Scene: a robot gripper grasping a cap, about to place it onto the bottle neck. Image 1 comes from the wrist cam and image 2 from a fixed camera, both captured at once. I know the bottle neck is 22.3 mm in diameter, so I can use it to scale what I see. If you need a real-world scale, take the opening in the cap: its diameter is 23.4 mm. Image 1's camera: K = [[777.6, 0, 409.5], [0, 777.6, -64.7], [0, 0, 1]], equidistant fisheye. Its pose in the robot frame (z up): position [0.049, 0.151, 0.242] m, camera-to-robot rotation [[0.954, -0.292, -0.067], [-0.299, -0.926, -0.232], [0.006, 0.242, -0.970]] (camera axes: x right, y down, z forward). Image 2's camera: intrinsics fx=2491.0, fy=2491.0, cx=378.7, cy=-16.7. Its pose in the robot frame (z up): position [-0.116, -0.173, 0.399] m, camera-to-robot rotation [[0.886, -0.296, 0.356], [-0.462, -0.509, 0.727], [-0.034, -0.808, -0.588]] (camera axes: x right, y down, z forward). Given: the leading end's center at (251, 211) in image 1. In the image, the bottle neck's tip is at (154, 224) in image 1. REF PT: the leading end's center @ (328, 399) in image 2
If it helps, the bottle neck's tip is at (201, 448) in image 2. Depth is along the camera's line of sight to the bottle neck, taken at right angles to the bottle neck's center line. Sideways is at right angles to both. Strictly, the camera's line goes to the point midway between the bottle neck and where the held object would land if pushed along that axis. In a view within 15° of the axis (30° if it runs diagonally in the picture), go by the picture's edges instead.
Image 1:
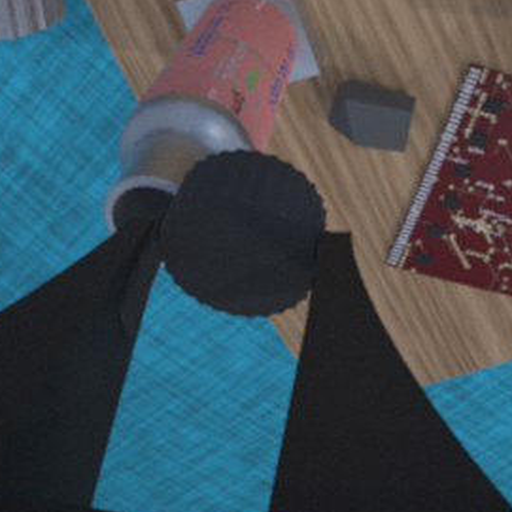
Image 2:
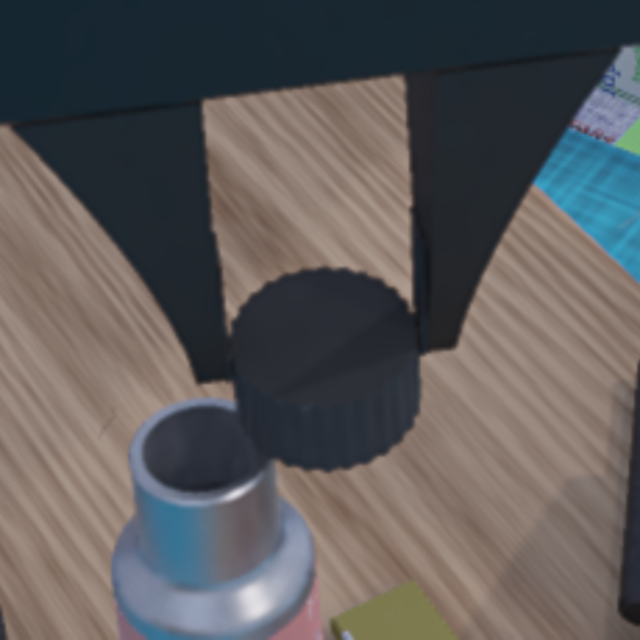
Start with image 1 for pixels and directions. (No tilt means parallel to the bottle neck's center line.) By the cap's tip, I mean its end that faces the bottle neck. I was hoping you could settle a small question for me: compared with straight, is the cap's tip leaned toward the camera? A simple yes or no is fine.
Yes

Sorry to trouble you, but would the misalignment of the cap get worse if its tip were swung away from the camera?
No

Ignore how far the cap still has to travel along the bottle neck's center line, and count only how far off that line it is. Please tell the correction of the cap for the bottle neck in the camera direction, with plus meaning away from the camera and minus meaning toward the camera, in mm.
+13 mm
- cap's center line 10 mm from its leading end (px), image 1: (241, 244)
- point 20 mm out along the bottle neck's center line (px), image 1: (124, 285)
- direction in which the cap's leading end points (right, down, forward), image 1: [0.01, -0.29, 0.96]
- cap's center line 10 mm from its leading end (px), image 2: (324, 355)
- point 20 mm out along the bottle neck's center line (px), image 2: (190, 353)
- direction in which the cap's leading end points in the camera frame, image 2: [0.04, 0.78, 0.63]
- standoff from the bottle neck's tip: 1 mm
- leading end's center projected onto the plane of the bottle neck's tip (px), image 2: (328, 403)
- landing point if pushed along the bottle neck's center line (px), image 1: (252, 208)

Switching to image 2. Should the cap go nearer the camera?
Yes

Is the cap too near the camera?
No
